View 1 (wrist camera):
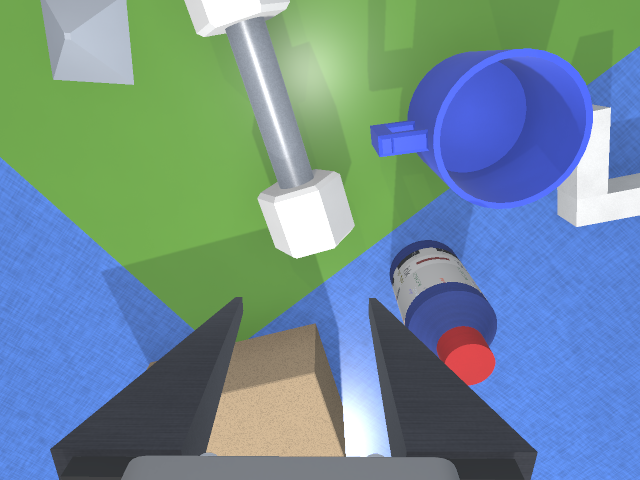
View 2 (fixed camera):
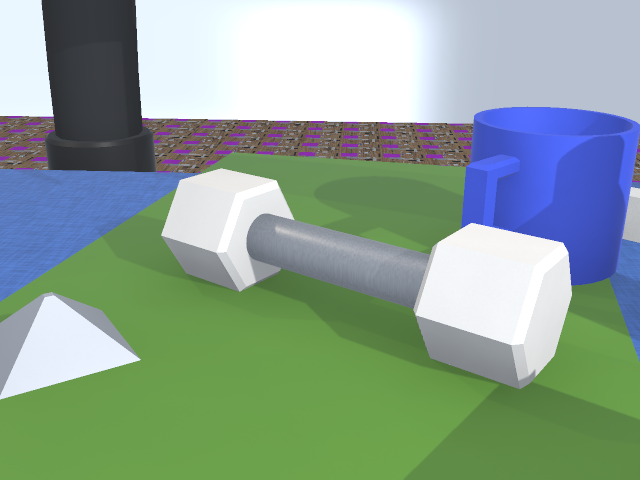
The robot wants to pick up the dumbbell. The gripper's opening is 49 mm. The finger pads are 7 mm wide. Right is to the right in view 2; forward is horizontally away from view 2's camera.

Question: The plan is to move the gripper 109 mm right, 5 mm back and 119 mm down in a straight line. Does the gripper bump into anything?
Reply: Yes.
